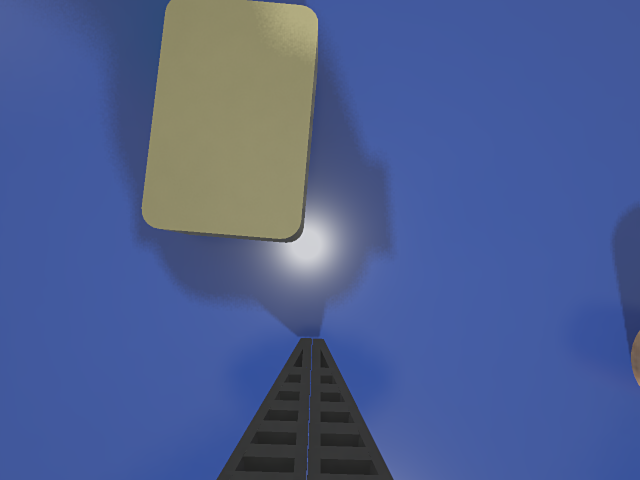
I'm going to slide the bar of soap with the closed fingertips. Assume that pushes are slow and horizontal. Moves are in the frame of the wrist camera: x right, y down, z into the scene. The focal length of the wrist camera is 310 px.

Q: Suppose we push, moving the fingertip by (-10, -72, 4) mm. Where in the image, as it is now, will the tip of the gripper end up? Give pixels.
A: (287, 166)

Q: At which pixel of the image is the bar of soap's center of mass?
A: (240, 128)

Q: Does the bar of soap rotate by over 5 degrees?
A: Yes.
